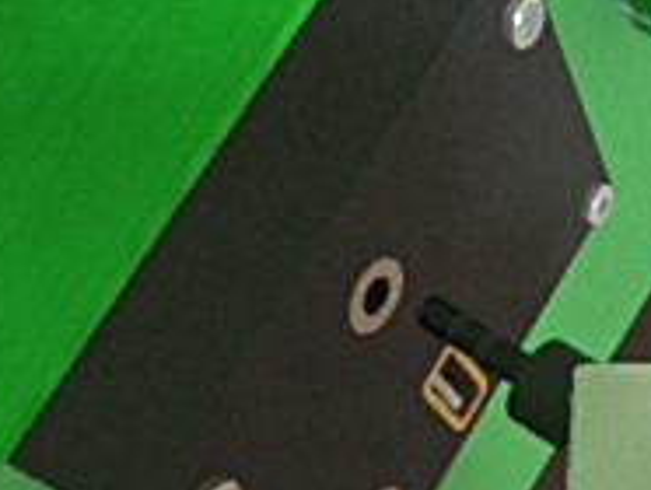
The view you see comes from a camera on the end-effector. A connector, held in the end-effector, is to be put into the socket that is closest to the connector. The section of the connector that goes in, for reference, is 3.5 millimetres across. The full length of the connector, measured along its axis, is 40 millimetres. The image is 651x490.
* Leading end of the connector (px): (425, 308)
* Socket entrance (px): (376, 295)
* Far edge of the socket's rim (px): (386, 300)
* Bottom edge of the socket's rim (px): (367, 315)
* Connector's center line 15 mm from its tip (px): (545, 385)
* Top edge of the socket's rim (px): (385, 276)
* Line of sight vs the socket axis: 59°
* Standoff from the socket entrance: 6.3 mm
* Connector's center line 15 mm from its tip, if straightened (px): (557, 371)
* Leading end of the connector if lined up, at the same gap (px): (428, 320)
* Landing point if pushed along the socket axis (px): (372, 283)
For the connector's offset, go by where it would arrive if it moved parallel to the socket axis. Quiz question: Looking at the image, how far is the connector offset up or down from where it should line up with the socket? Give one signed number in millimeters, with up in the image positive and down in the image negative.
+0.9 mm
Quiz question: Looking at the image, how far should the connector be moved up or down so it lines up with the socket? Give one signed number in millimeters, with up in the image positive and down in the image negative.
-0.9 mm
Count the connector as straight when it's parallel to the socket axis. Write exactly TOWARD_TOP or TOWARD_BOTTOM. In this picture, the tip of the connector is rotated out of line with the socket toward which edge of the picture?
TOWARD_TOP
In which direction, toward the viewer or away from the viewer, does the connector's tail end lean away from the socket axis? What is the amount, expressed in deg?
Toward, 3°
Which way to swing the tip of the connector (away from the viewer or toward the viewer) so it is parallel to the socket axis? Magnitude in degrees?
Toward, 3°
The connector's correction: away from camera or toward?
Away from the camera.
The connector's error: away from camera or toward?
Toward the camera.
